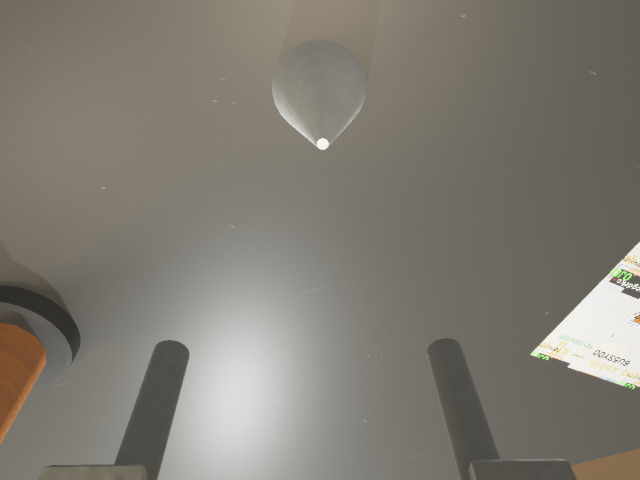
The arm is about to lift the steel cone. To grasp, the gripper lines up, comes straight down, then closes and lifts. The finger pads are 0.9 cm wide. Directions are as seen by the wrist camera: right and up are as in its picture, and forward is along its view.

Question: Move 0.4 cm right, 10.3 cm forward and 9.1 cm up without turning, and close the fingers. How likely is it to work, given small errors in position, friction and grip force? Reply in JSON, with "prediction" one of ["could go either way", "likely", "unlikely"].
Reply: {"prediction": "could go either way"}
